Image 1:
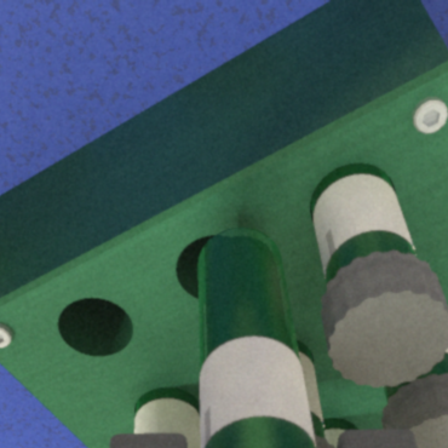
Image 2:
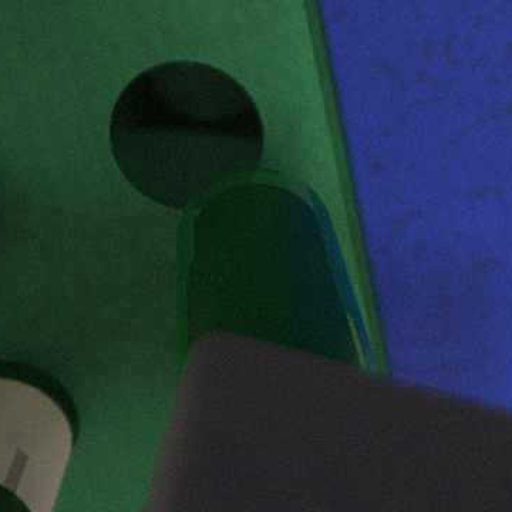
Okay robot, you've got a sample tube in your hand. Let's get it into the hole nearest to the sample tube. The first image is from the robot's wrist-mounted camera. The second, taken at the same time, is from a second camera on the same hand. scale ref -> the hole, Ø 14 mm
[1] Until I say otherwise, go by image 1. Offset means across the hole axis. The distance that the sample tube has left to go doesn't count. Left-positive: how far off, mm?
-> -4.1 mm
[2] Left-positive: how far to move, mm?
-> 4.1 mm
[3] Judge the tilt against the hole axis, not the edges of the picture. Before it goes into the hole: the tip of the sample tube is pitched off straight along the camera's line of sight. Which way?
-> Away from the lens
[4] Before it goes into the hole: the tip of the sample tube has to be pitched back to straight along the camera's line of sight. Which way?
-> Toward the lens
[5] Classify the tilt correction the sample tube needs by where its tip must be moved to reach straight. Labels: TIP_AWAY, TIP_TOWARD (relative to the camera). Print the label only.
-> TIP_TOWARD
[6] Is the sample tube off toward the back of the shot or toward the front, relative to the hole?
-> Toward the front
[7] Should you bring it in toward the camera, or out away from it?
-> Out away from it
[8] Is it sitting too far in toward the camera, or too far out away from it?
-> Too far in toward the camera
